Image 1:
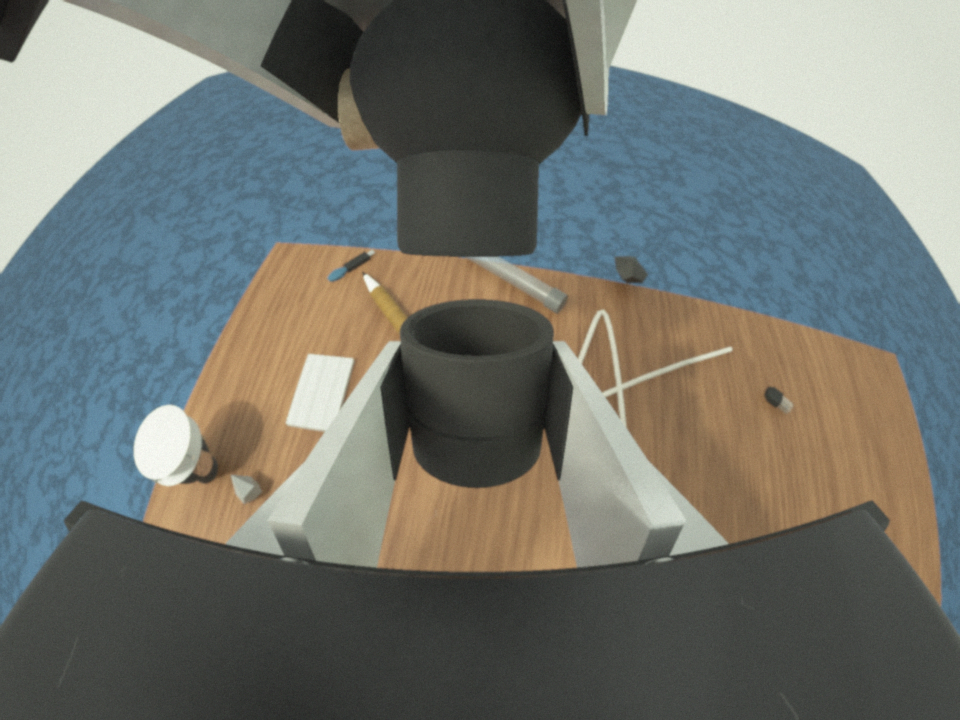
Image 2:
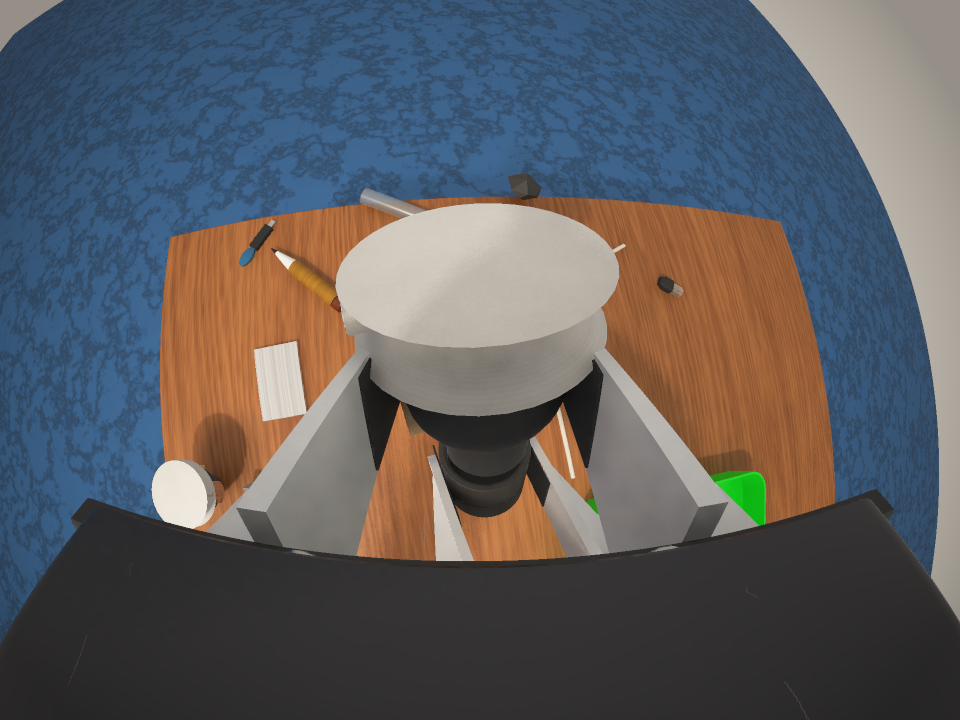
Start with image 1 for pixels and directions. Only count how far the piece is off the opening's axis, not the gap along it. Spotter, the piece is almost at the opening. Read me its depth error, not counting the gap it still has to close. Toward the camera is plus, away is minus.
+6.9 mm
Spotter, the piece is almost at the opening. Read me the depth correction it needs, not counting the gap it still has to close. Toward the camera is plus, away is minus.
-6.9 mm
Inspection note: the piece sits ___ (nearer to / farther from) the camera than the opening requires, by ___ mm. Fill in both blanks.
Nearer to, 6.9 mm
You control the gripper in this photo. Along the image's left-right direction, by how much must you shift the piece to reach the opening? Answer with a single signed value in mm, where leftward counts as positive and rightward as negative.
-2.0 mm
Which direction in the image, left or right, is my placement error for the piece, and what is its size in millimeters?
Left, 2.0 mm
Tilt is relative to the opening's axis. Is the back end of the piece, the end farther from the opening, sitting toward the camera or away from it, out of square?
Away from it
